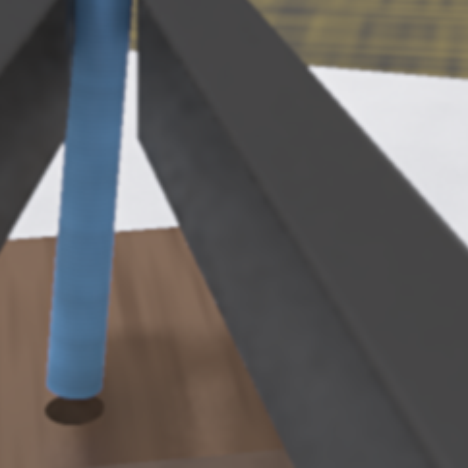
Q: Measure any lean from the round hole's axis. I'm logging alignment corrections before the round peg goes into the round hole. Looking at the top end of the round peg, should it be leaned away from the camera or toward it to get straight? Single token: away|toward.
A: toward
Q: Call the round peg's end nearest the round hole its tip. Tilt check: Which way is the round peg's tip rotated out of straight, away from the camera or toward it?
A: The tip is rotated 2.5° toward the camera.
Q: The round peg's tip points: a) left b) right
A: a
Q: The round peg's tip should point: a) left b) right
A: b
